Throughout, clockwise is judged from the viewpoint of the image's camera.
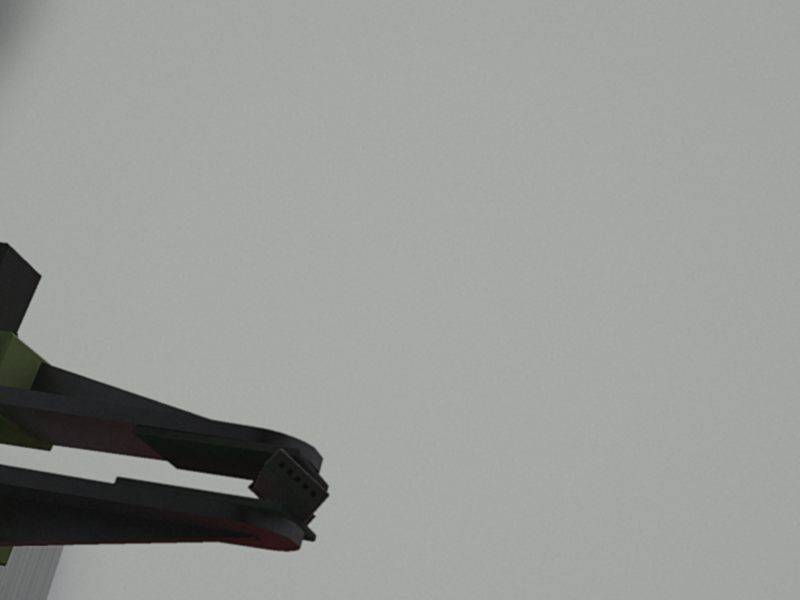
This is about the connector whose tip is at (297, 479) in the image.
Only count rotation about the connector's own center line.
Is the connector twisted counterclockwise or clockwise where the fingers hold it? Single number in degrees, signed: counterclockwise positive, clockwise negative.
-28

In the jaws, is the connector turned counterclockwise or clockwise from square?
Clockwise
